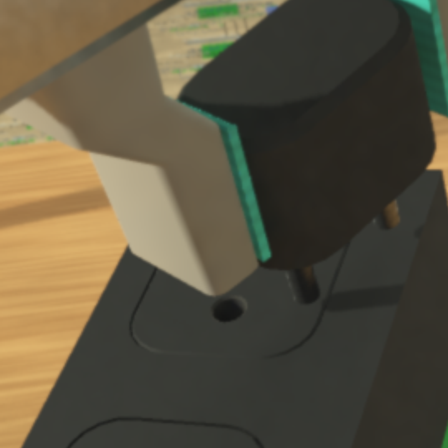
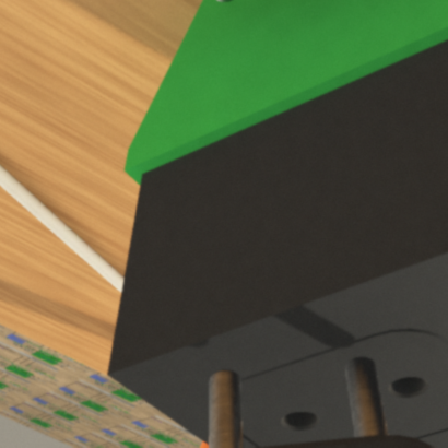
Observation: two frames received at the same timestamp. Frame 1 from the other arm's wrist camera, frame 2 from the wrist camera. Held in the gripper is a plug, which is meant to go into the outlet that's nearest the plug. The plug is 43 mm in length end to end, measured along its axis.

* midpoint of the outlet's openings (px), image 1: [246, 267]
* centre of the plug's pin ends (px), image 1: [348, 258]
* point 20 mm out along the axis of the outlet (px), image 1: [218, 174]
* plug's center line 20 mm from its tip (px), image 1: [323, 169]
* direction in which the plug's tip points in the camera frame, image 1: [0.19, 0.72, 0.67]
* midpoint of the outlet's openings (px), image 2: [353, 404]
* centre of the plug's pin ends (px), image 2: [293, 370]
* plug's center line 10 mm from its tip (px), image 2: [298, 438]
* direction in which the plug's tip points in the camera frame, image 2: [-0.10, -0.59, 0.80]
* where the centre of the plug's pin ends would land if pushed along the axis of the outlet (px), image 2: [292, 352]
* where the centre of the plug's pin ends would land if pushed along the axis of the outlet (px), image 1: [351, 270]
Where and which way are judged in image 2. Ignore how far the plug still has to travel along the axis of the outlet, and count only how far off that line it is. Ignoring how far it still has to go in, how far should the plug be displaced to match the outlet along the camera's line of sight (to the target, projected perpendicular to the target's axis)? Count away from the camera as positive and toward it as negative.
+16 mm
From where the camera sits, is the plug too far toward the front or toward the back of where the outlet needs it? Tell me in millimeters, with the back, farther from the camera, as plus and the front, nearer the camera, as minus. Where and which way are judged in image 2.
-16 mm
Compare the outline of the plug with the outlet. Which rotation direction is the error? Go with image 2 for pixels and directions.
Clockwise
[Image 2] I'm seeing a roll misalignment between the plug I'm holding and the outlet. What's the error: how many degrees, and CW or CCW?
29° CW
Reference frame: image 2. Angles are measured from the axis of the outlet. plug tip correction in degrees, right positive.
4
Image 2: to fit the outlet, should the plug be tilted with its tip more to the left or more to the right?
right
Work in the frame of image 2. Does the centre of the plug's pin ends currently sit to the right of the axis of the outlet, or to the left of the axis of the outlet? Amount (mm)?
left, 9 mm
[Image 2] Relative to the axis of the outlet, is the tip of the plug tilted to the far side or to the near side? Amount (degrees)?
far side, 3°
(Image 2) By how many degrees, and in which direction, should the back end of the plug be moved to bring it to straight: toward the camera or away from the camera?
3°, away from the camera
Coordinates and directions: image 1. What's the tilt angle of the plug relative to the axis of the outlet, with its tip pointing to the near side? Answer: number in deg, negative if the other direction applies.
-5
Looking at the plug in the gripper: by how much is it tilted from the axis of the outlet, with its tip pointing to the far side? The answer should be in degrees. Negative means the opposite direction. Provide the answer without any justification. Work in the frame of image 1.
5
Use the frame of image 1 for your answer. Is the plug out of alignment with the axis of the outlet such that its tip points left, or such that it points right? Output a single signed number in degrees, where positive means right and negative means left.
1
